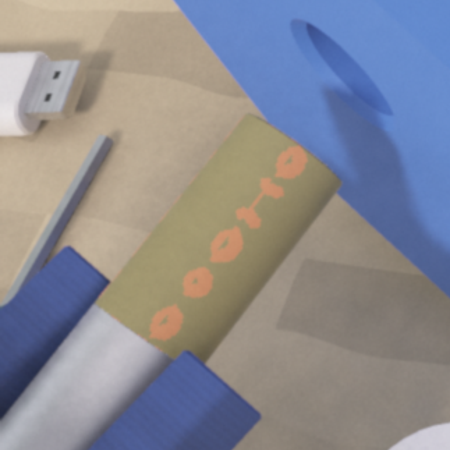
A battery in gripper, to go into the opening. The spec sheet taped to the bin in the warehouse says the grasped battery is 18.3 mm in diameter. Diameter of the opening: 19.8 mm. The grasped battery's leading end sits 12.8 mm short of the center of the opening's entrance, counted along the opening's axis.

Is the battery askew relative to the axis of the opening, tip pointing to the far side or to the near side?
Near side
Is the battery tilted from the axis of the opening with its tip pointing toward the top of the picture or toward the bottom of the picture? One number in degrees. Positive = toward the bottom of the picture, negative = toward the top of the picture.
-10
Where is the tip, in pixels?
(295, 147)
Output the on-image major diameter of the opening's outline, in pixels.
128 px
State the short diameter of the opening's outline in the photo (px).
31 px
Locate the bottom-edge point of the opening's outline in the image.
(386, 122)
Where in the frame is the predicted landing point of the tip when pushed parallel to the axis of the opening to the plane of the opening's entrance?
(355, 93)
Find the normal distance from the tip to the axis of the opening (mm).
3.8 mm
